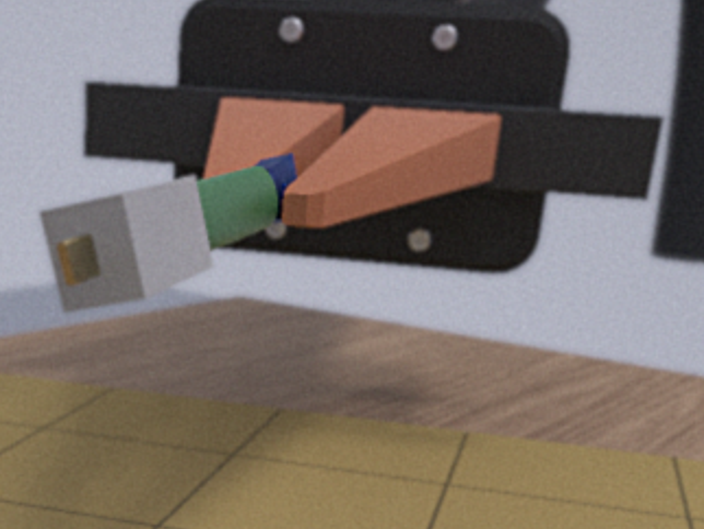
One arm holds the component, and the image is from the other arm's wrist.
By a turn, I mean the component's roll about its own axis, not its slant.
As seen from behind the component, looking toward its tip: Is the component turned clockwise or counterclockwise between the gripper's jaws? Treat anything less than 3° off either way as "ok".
clockwise

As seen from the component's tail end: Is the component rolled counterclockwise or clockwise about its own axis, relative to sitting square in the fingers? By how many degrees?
15.9° clockwise

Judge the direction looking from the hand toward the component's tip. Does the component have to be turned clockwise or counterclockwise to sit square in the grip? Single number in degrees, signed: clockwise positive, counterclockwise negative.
-15.9

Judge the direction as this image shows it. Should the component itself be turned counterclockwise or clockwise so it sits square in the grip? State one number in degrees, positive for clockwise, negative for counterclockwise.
+15.9

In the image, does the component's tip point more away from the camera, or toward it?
toward
